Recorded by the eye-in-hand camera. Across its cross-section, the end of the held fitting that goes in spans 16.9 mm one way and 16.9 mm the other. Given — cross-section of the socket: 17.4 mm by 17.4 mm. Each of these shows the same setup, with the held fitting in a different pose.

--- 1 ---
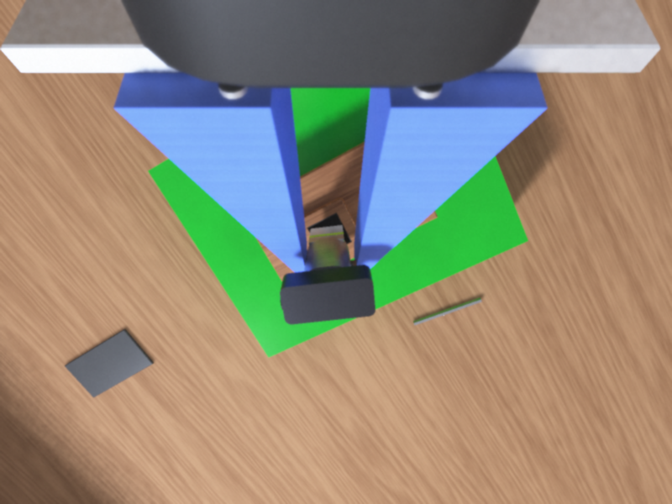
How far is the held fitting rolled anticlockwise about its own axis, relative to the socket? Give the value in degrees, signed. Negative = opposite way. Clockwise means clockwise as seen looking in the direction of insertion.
-21
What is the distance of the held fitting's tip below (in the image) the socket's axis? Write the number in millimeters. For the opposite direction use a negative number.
1.7
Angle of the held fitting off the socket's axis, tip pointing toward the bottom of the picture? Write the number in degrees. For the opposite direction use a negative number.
-3
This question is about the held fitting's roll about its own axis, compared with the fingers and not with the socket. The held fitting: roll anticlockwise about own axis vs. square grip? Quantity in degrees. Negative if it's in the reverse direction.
7
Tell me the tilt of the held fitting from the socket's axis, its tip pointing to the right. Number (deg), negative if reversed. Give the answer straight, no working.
-3

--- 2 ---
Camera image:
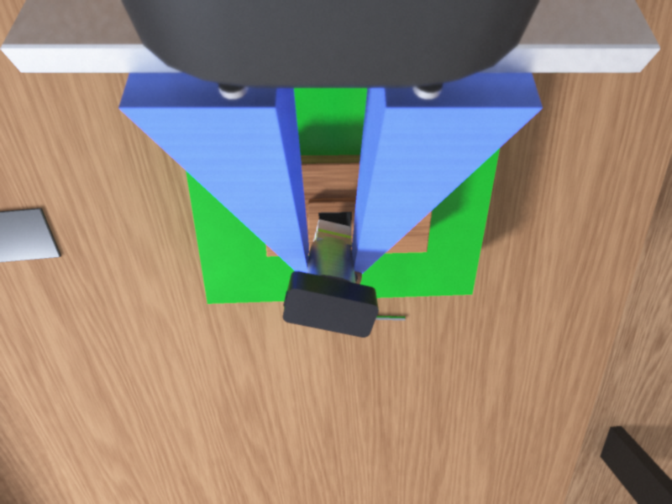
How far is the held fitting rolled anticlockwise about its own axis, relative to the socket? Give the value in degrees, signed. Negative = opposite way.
-14
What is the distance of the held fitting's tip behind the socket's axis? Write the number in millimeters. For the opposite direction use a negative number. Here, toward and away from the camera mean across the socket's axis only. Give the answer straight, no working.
-0.7
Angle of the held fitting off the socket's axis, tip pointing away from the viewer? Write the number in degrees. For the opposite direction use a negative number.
-2
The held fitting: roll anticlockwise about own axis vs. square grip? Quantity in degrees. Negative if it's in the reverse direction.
-14
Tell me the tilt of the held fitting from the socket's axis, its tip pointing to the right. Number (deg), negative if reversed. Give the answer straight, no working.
4

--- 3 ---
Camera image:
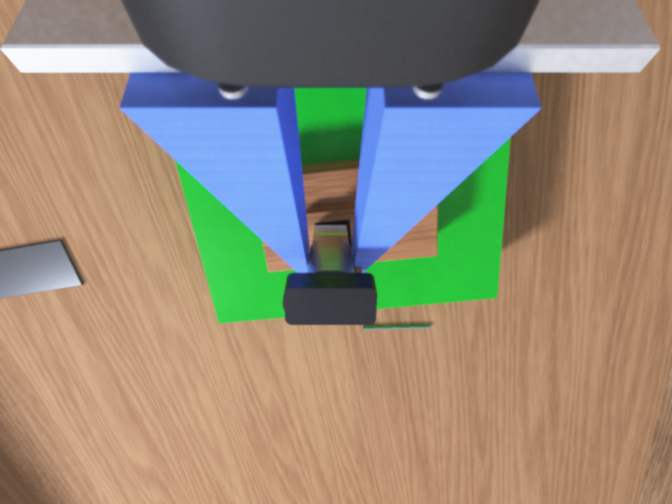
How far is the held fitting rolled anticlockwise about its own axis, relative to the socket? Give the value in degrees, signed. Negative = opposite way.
-6
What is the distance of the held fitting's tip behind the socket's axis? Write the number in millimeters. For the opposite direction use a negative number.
0.6
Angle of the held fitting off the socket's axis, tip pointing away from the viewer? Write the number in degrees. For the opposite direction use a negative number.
0
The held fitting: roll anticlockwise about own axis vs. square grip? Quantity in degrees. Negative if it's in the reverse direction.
0
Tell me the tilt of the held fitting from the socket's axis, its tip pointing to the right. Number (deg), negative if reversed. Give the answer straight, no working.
0

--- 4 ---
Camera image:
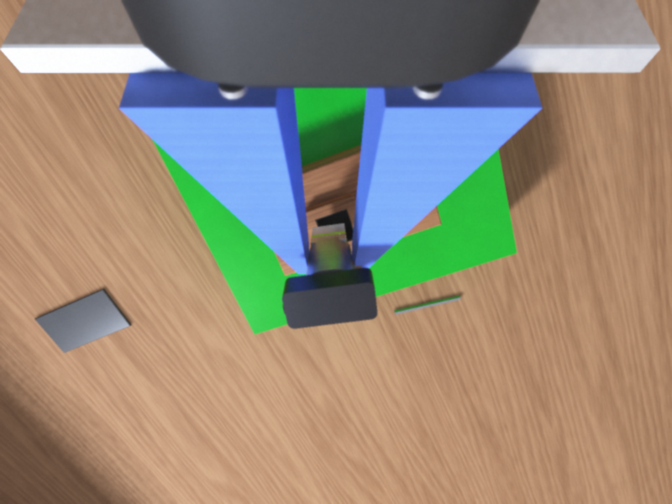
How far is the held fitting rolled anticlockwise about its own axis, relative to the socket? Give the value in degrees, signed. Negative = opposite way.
-12
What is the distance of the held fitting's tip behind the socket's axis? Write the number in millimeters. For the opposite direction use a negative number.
2.2
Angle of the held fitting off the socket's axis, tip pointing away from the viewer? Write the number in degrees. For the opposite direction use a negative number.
0
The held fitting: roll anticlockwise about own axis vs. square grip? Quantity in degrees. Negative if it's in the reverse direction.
8
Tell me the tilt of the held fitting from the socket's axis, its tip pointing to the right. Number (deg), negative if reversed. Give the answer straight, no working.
0

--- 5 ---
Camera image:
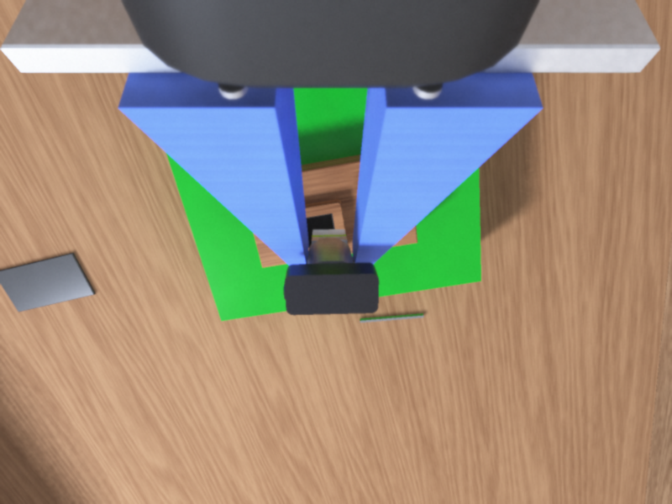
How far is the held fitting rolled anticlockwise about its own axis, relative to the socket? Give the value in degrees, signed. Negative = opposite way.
-9
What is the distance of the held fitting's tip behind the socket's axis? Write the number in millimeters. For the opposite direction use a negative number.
1.1
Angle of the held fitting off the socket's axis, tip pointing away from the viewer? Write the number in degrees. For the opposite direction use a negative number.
5
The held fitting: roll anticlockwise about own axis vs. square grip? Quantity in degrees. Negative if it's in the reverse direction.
1
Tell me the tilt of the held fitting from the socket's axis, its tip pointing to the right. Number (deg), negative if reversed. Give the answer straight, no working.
-1

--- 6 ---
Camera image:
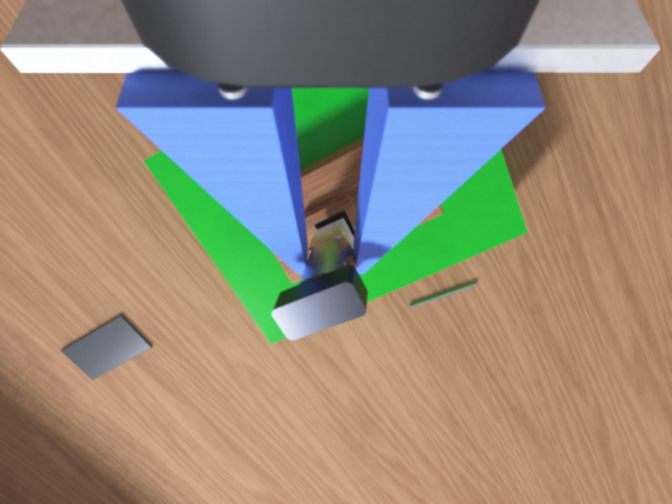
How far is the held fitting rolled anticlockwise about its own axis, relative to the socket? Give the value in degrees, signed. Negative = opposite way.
0
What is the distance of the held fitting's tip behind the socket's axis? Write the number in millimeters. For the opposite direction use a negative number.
0.2
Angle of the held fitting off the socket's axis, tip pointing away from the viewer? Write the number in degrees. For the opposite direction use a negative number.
-3
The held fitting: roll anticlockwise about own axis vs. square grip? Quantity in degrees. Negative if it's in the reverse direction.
27
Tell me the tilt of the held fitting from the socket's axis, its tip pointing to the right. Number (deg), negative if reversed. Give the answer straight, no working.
7

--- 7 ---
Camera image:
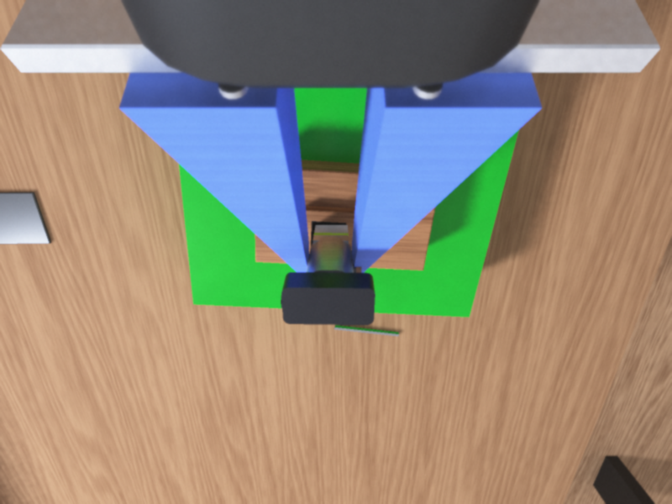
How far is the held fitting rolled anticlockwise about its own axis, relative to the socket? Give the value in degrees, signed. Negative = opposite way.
4
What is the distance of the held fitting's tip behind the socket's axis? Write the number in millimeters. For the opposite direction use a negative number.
0.3
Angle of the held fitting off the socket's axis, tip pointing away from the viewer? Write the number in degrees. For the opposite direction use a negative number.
2
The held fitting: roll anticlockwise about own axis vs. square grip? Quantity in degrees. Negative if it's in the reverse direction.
0
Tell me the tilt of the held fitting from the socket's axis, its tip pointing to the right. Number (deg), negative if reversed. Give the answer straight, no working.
2

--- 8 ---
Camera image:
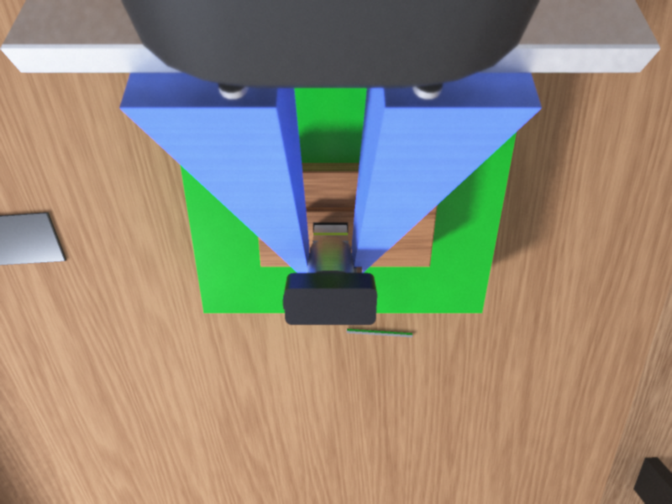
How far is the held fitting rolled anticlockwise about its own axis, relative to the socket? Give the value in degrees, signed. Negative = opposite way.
0
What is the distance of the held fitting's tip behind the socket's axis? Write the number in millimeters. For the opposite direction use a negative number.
0.0
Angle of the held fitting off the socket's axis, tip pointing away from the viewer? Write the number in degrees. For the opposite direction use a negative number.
0
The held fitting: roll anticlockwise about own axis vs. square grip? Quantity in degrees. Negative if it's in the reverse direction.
0
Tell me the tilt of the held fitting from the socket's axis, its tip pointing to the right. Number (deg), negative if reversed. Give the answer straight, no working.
0
